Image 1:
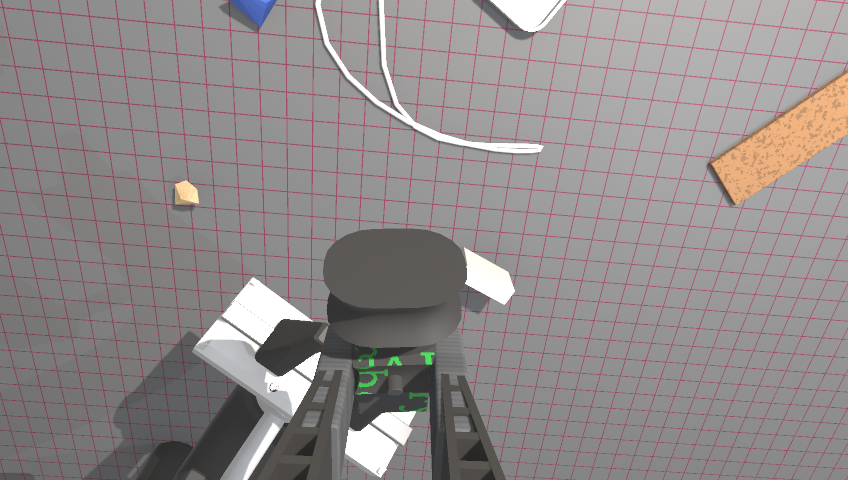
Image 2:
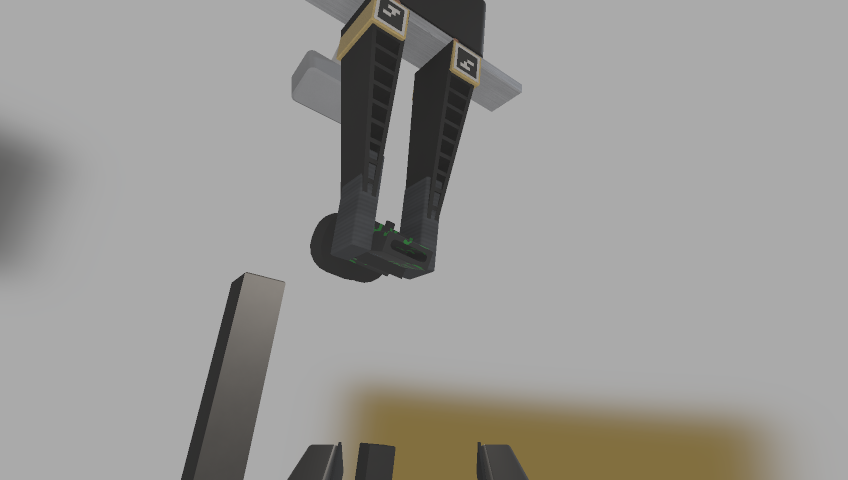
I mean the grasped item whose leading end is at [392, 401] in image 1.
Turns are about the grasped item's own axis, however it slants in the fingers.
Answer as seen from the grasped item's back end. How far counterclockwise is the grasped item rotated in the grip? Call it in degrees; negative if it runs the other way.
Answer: 5
